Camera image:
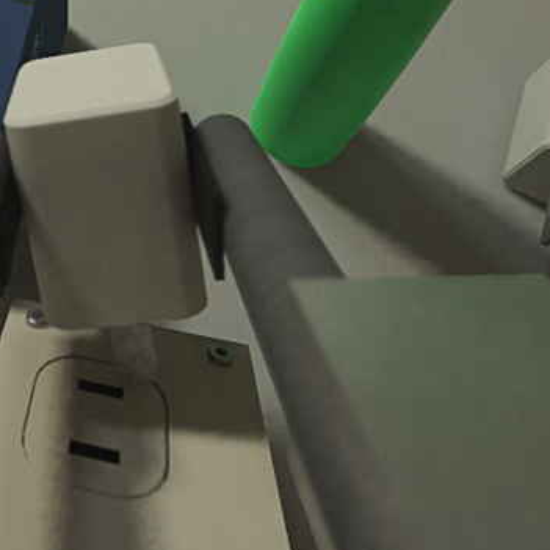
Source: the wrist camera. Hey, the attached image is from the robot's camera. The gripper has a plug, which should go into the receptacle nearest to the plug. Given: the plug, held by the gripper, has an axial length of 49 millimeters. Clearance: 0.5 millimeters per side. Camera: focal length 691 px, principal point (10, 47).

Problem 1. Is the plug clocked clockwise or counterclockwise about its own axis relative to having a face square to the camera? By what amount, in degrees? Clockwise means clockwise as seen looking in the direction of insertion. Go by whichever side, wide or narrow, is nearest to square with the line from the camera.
3° clockwise
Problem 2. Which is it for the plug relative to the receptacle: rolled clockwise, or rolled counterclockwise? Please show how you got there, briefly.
Across its tip, its midline runs from (117, 355) to (155, 351)
Matched to the receptacle, that would run from (117, 354) to (155, 353)
So it's rolled about 6° counterclockwise
Final answer: Counterclockwise
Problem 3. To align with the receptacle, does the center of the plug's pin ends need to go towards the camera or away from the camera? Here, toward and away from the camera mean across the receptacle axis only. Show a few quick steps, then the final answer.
Tip at (136, 353), receptacle at (97, 418)
Gap along the axis ≈ 2.2 mm
Pushed straight in, it lands at (134, 364)
Its miss has a component of 61.5 px away from the camera
Scale that way ≈ 4.42 px/mm
Offset = 61.5 / 4.42 = 13.9 mm
Final answer: Towards
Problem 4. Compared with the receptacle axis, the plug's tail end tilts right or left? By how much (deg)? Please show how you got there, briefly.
Tip at (136, 353)
30 mm back along its center line: (108, 192)
If it were straight, that would be at (162, 191)
The difference has a component of 53.9 px left
At about 6.51 px/mm, that's 53.9 / 6.51 = 8.3 mm
Its tail end leans asin(8.3 / 30) = 16° that way, so its tip points right
Final answer: 16° left
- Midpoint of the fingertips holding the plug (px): (101, 149)
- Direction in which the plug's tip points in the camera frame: [0.19, 0.95, 0.23]
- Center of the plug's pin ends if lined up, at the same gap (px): (99, 406)
